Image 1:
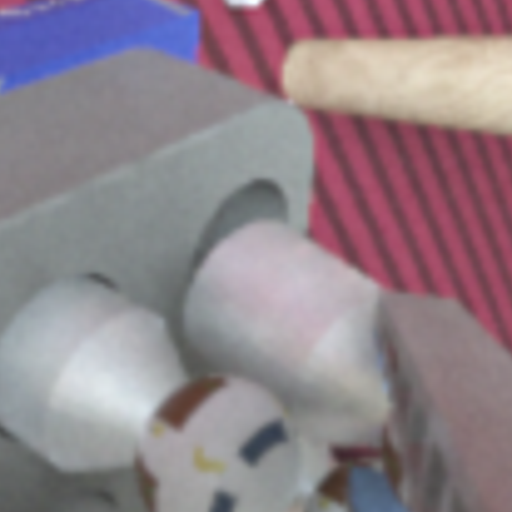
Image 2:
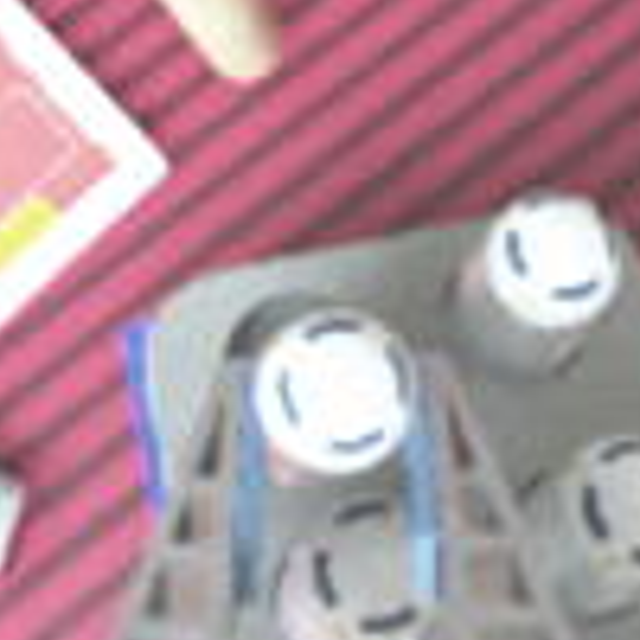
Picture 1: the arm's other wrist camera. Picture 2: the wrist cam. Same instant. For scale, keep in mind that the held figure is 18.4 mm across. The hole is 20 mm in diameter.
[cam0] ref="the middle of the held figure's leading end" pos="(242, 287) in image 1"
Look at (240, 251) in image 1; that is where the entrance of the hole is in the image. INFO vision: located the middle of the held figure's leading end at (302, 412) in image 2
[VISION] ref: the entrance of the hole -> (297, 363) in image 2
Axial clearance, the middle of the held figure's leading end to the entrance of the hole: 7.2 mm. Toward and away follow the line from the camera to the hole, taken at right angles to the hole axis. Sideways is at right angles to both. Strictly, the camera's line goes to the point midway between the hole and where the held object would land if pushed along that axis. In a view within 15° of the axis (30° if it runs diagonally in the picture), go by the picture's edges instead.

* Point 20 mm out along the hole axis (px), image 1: (365, 314)
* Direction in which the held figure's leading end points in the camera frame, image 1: [-0.67, -0.35, 0.65]
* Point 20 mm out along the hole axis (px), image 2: (307, 320)
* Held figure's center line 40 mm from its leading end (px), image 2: (342, 385)
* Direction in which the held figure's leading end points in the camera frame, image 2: [-0.15, 0.28, 0.95]
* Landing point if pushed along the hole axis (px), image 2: (299, 425)
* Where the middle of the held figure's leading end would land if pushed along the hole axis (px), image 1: (198, 264)
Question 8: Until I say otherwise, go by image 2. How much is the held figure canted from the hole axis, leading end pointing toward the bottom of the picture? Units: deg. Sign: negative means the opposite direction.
-9.2
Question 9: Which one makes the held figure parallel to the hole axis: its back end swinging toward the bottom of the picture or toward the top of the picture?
Up
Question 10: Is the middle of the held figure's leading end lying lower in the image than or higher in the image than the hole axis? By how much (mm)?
Lower, 8.3 mm
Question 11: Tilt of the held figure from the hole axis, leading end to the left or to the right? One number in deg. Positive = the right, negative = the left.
-2.6
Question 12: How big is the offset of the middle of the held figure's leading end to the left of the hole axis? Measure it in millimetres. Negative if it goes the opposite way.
-0.4
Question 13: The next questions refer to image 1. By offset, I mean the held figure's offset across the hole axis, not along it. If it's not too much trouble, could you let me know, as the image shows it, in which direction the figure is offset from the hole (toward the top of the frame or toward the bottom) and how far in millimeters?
Toward the bottom of the frame, 4.0 mm
